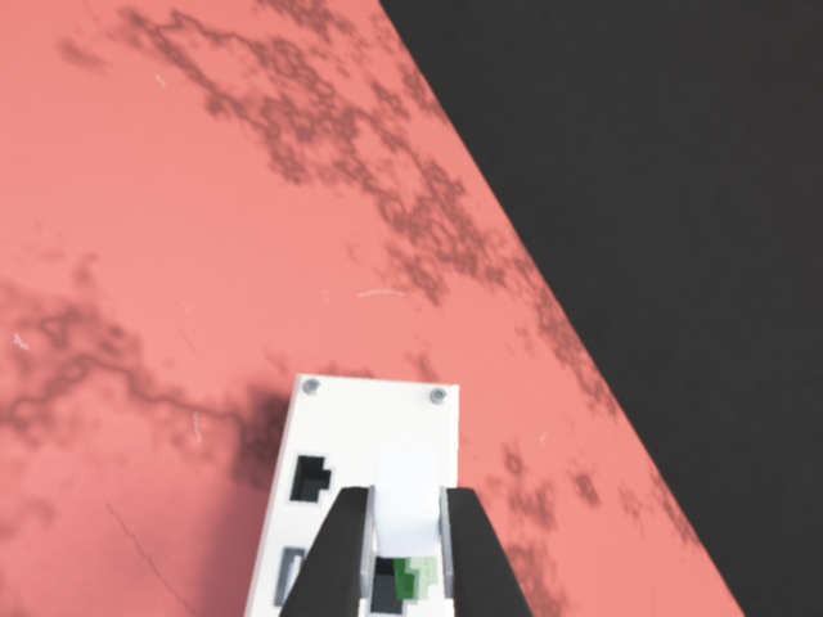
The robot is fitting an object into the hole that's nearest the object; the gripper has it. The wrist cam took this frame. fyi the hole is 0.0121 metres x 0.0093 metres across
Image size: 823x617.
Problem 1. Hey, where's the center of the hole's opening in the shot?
(388, 584)
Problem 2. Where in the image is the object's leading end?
(412, 576)
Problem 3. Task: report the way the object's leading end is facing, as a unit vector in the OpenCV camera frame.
[0.05, 0.87, 0.50]
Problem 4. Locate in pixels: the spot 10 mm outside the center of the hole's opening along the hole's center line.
(388, 571)
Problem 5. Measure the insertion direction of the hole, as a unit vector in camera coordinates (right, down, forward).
[-0.03, 0.62, 0.78]
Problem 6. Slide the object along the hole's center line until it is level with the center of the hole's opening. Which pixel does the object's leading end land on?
(412, 582)
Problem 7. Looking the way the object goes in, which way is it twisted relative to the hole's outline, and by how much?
Counterclockwise, 3.8°
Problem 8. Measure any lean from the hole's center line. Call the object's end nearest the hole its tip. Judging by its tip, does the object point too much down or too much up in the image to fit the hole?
down
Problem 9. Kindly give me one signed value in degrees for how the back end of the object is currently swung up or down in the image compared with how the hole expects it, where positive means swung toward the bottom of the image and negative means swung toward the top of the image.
-21.4°
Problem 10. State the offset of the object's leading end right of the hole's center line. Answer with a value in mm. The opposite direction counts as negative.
5.3
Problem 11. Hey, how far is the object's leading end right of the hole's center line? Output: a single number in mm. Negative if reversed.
5.3
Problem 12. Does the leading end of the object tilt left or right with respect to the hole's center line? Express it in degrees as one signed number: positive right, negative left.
4.6
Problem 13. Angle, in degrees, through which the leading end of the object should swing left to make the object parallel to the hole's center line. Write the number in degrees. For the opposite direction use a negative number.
4.6
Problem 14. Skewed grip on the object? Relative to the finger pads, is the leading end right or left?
Right
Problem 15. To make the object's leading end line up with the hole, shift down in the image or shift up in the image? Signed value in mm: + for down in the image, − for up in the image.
0.5
